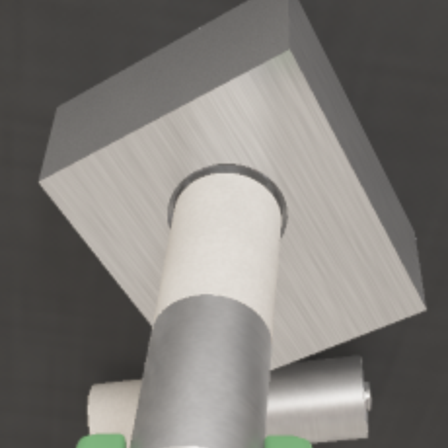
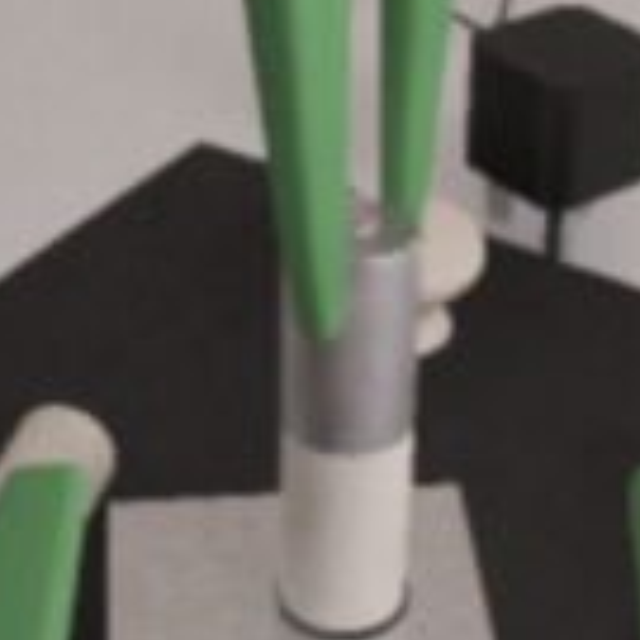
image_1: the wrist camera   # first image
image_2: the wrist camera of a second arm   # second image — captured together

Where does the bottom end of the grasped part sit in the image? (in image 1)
x=227, y=219
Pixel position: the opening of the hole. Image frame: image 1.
x=227, y=217
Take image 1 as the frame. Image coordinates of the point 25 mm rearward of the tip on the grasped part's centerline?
x=216, y=302
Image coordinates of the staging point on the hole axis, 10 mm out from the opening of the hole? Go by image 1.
x=226, y=248
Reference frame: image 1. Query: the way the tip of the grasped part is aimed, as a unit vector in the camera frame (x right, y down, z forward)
[0.10, -0.77, 0.63]
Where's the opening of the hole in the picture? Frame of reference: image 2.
x=341, y=595
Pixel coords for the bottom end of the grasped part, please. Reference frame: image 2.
x=341, y=592
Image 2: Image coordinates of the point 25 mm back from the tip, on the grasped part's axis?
x=345, y=473
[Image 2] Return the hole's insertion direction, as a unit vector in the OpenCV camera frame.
[-0.02, 0.75, 0.66]
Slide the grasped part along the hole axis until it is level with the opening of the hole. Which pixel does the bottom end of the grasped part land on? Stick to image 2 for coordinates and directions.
x=341, y=595
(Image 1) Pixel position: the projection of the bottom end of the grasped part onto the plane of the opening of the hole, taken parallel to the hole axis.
x=227, y=217
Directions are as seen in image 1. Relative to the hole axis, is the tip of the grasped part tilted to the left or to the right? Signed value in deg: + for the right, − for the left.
3.1
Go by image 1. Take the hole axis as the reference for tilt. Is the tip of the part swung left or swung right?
It's swung right.
